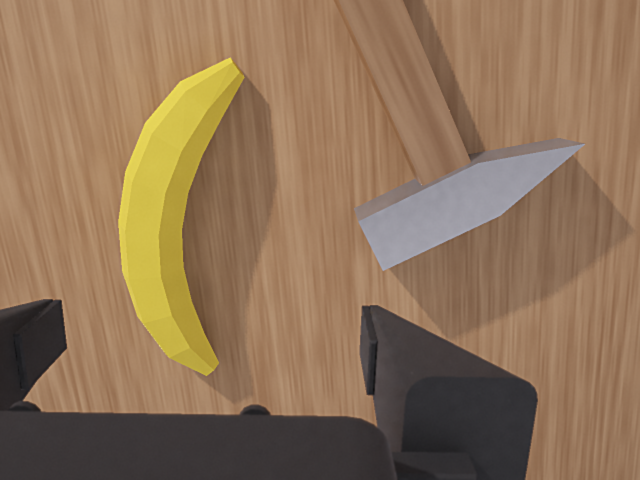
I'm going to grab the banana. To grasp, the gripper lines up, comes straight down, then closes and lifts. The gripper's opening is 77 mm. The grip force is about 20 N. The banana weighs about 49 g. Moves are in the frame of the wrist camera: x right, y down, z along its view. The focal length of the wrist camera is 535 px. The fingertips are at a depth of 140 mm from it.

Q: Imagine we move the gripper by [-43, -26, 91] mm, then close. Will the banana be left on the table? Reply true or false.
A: false

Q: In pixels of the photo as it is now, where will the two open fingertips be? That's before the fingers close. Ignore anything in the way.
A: [66, 230] and [245, 234]

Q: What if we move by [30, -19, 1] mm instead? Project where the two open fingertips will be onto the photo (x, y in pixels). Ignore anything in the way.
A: [180, 252] and [472, 258]
